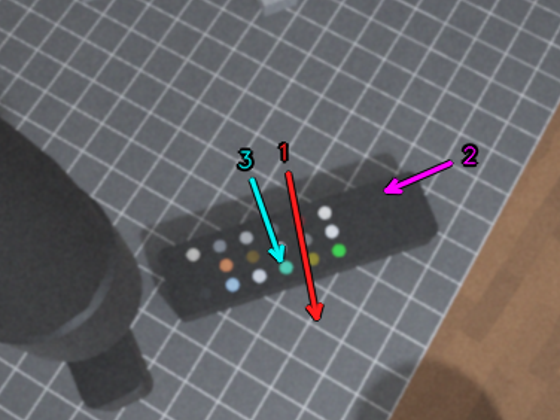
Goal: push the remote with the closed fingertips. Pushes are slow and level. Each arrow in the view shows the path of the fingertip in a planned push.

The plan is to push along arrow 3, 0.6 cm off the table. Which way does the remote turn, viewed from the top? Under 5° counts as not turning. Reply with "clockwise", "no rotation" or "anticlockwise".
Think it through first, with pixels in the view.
The push goes from [252, 179] to [280, 260].
In the view, it goes mostly down.
The center of mass is at [298, 246].
The push's line passes left of the center of mass.
Pushing down, left of the center of mass, turns it counterclockwise.
Answer: anticlockwise
